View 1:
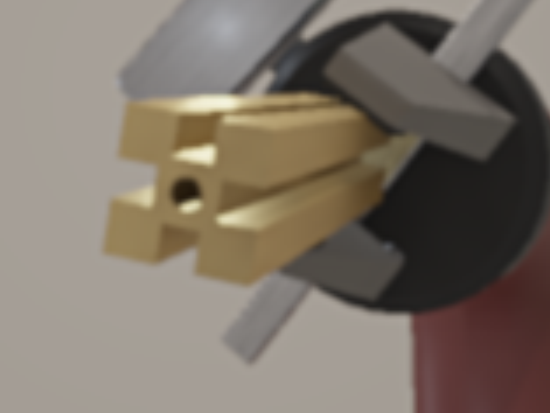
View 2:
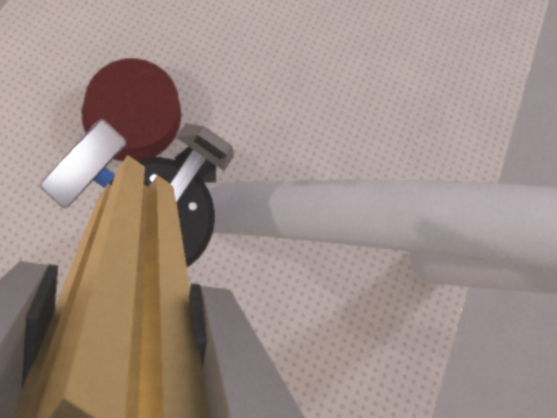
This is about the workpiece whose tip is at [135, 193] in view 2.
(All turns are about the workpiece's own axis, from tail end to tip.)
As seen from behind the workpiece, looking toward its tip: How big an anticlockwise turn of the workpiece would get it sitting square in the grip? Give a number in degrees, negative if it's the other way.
+27
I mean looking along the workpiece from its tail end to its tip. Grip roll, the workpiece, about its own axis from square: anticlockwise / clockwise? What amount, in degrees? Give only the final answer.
Clockwise, 27°
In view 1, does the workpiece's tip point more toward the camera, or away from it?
Toward
